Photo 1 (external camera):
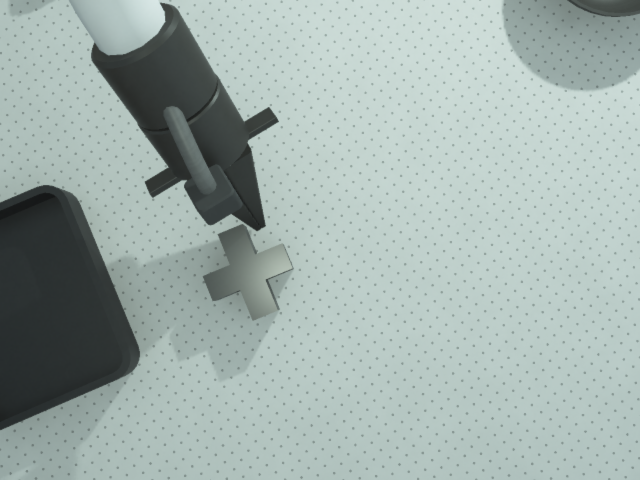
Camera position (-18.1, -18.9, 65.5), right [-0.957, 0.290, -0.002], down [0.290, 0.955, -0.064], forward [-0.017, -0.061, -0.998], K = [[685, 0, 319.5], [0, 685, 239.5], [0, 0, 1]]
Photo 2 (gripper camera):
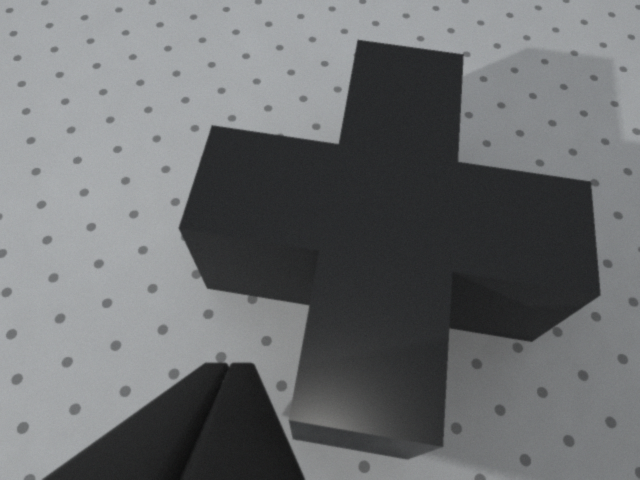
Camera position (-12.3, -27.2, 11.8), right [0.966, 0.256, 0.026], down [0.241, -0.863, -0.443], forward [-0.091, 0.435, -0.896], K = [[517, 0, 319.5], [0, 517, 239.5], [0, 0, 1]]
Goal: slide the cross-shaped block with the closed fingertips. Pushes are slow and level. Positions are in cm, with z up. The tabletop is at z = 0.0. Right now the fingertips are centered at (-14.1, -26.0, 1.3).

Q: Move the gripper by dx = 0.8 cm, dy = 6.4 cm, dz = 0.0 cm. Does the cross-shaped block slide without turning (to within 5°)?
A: No.

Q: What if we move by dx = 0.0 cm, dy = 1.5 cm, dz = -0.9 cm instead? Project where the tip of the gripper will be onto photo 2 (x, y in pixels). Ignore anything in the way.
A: (258, 340)
